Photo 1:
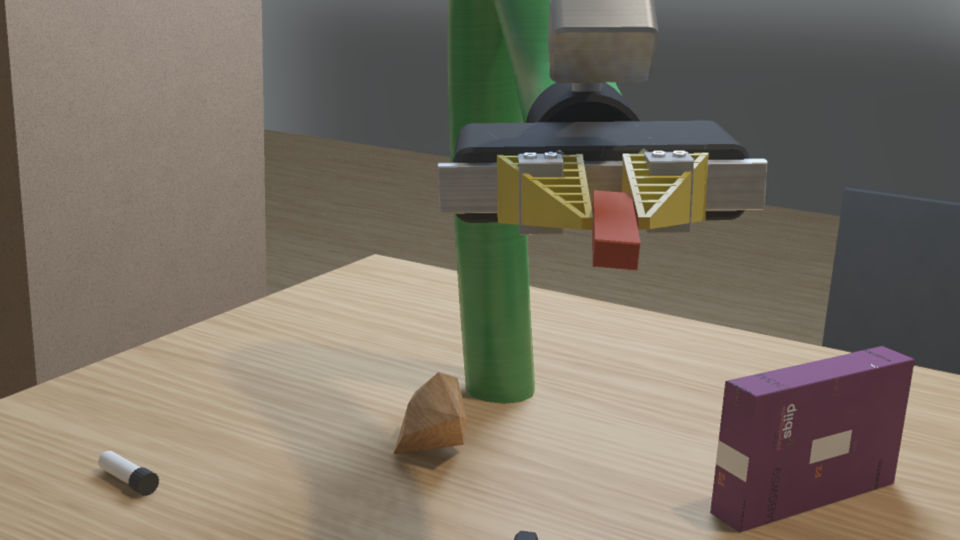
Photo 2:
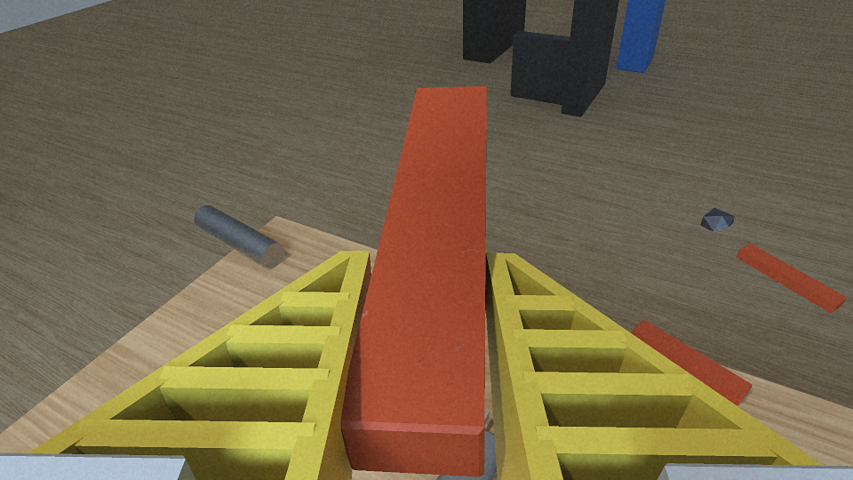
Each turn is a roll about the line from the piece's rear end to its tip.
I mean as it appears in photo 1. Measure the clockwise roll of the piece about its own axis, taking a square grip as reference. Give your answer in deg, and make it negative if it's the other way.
4

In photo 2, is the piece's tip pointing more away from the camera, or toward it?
away
